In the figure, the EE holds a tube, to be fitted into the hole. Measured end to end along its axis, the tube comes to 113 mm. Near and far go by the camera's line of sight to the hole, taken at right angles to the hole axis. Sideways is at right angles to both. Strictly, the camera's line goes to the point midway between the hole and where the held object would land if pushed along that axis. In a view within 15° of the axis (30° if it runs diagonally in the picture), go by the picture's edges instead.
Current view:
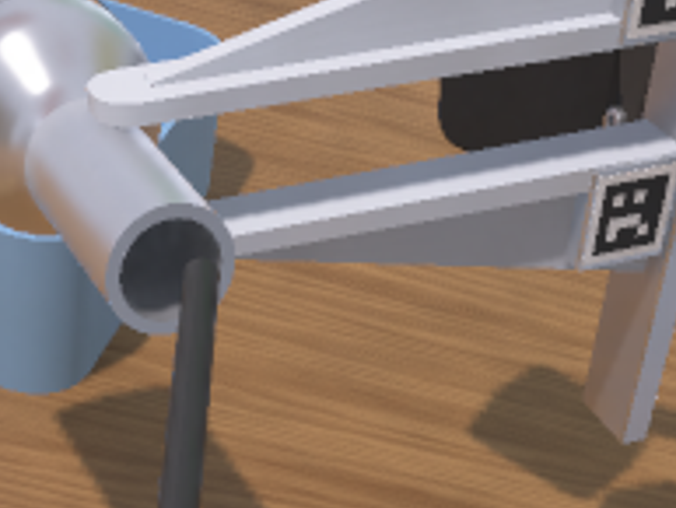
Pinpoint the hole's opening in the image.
[171, 271]
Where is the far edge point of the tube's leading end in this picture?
[211, 288]
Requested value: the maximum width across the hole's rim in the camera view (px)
111 px
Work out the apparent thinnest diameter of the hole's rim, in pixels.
93 px
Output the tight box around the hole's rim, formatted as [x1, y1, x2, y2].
[119, 218, 221, 321]
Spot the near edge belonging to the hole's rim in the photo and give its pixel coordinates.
[140, 233]
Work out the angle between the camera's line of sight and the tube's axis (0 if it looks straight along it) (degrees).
33 degrees
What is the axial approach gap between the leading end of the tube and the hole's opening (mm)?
11.6 mm
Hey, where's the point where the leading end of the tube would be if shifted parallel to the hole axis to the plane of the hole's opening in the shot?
[164, 228]
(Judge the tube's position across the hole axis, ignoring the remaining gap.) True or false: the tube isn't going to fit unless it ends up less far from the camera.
False
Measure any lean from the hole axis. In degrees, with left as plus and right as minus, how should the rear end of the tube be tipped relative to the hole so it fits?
-24°
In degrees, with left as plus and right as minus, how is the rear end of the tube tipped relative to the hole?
+24°
